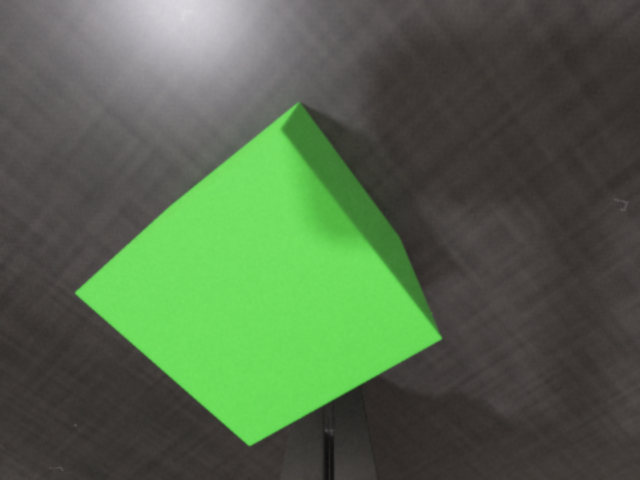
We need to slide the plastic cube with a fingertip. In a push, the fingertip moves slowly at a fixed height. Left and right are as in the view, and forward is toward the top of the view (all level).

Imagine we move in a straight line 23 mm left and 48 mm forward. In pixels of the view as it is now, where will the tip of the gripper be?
(240, 274)

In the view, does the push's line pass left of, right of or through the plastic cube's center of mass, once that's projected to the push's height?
Left of it

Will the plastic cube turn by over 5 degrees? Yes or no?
Yes

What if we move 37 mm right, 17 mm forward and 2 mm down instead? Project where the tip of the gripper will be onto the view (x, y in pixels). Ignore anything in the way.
(458, 367)
